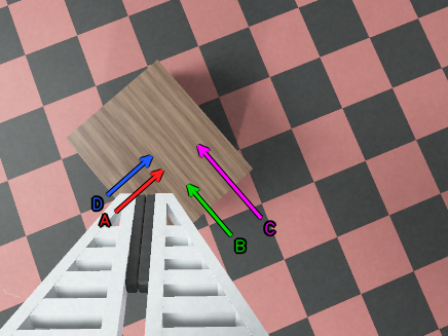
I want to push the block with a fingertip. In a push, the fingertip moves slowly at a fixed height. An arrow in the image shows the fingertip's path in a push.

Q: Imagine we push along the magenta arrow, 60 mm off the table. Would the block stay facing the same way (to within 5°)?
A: No
